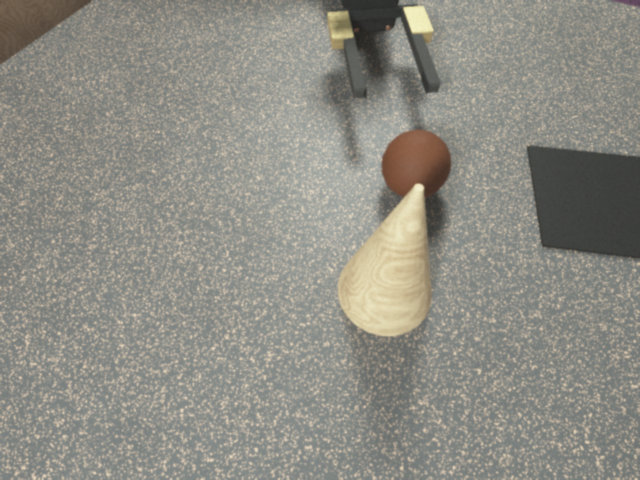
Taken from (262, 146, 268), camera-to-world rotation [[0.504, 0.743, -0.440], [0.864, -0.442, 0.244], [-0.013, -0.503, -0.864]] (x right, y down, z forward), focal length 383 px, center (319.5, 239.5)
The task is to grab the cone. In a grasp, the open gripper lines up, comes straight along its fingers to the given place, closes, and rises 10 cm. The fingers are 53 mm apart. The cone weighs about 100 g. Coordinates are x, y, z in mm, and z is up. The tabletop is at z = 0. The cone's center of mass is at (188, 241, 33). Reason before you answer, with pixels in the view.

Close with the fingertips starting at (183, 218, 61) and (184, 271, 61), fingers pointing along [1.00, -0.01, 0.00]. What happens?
Open fingertips: (362, 263) and (432, 226)
Their height above the table: 61 mm
Way in: clear.
The fingers overlap it by 16 mm from their tips.
Width at the pads: 39 mm
Once gripped, the pads press on it about 20° from head-on.
Weight: about 100 g
Center of mass: (390, 270)
The pads can hold that.
Answer: It's held firmly, and lifts cleanly.
